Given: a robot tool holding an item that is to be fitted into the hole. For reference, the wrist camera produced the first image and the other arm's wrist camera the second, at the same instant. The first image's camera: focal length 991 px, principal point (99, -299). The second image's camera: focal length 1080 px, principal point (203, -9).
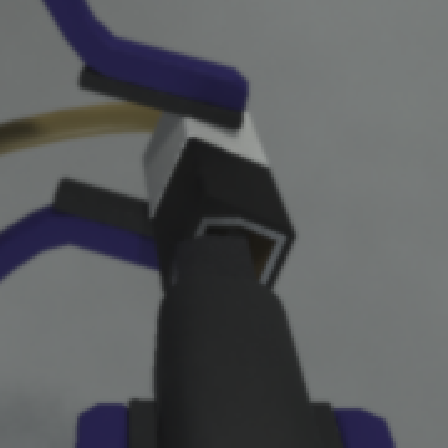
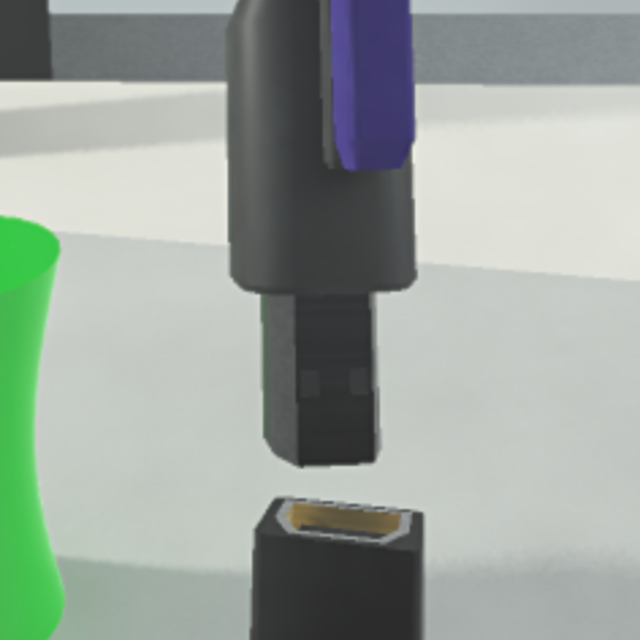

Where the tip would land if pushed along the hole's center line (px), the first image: (200, 241)
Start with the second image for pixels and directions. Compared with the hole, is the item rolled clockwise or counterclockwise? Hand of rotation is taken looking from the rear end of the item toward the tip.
Counterclockwise
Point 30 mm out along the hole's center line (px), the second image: (350, 122)
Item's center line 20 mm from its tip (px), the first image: (228, 408)
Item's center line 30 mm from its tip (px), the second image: (314, 43)
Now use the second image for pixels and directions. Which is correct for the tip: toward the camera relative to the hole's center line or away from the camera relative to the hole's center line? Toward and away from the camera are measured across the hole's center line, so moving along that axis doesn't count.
Toward
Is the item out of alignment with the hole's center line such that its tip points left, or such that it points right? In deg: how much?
Right, 3°
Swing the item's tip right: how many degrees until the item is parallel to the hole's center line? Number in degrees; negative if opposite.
-3
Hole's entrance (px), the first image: (229, 262)
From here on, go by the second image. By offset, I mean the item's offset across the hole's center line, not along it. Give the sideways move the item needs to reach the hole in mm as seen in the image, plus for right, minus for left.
+1 mm
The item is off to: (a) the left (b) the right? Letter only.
a
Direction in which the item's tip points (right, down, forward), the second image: [0.01, 0.99, -0.13]
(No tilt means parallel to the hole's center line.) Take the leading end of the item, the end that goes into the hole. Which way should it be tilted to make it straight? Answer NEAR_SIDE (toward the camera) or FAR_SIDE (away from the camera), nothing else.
NEAR_SIDE
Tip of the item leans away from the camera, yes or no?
Yes
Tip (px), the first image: (208, 273)
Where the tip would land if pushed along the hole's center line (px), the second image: (323, 533)
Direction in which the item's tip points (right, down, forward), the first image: [0.03, 0.02, 1.00]
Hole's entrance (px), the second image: (342, 521)
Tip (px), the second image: (325, 452)
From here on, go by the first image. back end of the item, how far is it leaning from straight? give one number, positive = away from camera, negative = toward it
-5°
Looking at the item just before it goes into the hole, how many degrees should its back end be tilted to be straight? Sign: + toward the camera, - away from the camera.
-5°
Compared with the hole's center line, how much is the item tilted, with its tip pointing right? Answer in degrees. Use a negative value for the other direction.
2
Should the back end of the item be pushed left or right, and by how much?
Right, 2°
